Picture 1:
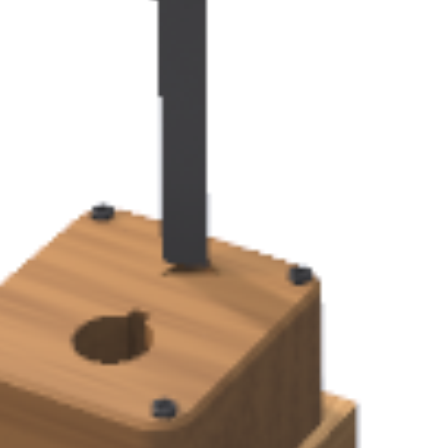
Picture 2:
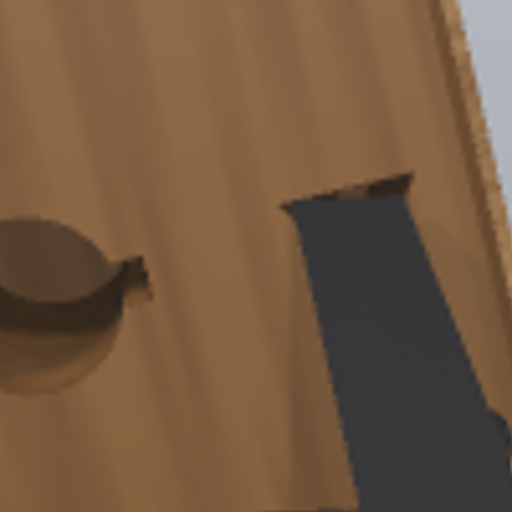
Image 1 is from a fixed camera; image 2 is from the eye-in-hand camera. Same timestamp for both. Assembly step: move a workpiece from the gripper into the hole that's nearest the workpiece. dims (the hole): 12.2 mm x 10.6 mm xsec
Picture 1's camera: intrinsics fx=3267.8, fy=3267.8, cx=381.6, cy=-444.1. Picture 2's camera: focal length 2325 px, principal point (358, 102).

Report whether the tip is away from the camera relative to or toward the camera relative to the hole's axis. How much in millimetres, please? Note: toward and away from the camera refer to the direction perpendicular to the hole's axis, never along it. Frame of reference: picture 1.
0.2 mm toward
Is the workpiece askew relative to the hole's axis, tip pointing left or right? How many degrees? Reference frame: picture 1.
1° left
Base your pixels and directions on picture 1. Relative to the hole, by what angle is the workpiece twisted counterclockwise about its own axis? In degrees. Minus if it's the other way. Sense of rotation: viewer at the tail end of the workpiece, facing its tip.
-12
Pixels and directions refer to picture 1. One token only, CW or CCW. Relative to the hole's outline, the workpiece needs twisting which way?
CCW
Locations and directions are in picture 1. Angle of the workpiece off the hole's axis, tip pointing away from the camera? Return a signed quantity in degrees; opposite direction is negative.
-2
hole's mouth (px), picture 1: (193, 264)
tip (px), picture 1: (188, 257)
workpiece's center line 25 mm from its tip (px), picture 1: (187, 151)
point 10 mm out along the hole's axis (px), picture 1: (191, 223)
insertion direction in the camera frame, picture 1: [0.01, 0.93, 0.37]
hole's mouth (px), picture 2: (356, 227)
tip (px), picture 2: (348, 229)
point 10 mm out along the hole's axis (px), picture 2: (362, 260)
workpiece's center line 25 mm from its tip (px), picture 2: (375, 318)
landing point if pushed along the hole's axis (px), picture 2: (347, 222)
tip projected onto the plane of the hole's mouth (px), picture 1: (188, 265)
